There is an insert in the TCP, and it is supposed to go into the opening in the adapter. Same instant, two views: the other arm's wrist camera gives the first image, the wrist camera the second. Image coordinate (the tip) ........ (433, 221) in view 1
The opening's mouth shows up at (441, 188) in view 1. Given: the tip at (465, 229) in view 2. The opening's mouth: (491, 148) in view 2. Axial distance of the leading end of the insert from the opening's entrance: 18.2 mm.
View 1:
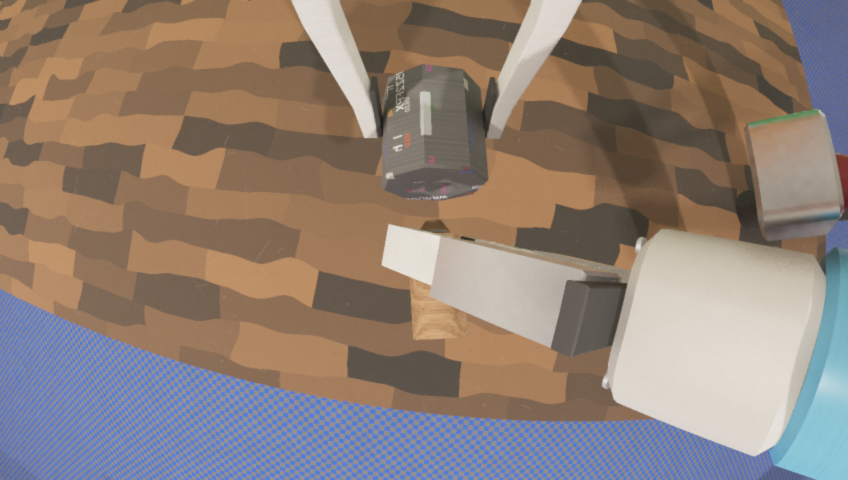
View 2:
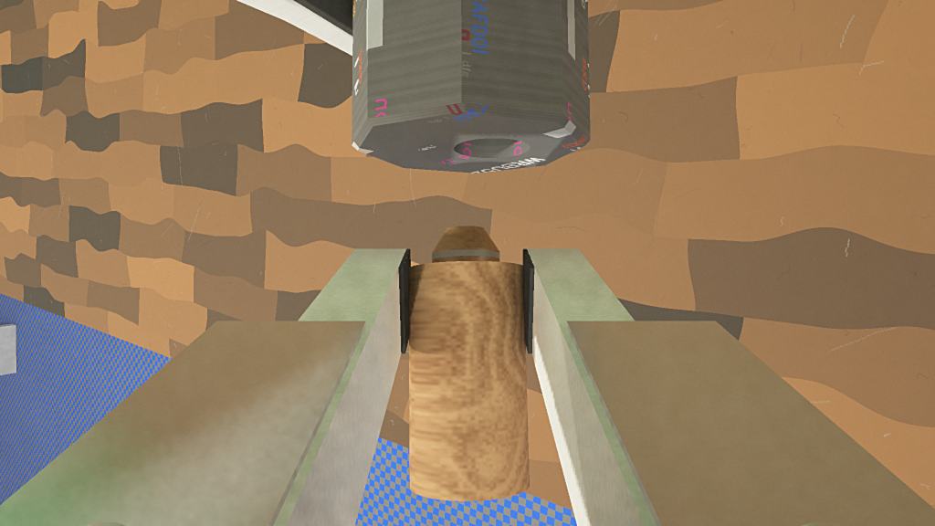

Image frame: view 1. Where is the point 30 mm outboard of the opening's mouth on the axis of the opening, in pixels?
(443, 247)
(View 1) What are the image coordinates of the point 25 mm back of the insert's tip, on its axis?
(436, 273)
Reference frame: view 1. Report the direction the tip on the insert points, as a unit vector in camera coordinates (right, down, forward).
[-0.06, -0.97, 0.22]
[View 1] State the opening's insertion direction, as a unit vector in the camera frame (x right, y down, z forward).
[-0.02, -0.98, 0.19]
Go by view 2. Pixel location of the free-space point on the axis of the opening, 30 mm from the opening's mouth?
(492, 282)
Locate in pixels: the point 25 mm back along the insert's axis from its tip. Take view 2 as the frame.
(467, 342)
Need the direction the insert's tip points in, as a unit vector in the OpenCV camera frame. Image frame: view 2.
[-0.02, -0.99, 0.12]
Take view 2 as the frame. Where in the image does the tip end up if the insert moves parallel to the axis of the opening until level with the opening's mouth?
(465, 148)
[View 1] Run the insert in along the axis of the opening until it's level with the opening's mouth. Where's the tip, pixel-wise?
(432, 185)
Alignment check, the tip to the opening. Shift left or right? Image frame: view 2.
right
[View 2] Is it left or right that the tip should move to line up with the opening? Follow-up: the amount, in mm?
6 mm right
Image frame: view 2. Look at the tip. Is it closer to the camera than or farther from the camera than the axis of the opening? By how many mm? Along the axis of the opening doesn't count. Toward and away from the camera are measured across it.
0 mm
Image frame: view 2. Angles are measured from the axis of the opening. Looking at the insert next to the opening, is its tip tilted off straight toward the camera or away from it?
Its tip is tilted off away from the camera.
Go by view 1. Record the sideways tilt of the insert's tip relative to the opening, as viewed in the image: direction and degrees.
Left, 2°
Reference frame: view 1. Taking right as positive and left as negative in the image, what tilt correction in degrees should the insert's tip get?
2°
